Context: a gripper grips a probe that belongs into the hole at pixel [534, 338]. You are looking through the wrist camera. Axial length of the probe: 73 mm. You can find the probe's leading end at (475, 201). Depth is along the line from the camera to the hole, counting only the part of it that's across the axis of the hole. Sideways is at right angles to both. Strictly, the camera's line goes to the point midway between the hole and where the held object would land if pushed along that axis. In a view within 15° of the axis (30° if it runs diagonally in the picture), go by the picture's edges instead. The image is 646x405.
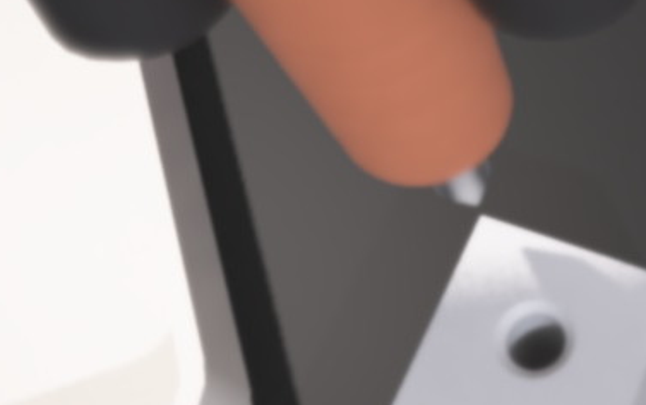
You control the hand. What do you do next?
Tilt the probe's upper end 4 deg to the far side, pivoting on its tip. Move the probe 13.9 mm to the near side. Then push it straight in.
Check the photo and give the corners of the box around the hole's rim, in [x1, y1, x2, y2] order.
[504, 309, 565, 368]
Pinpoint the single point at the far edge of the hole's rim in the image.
(522, 312)
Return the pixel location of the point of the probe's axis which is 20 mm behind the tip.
(437, 129)
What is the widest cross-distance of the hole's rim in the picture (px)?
62
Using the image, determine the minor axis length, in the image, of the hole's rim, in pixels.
58
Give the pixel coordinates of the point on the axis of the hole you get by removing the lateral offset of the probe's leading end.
(524, 317)
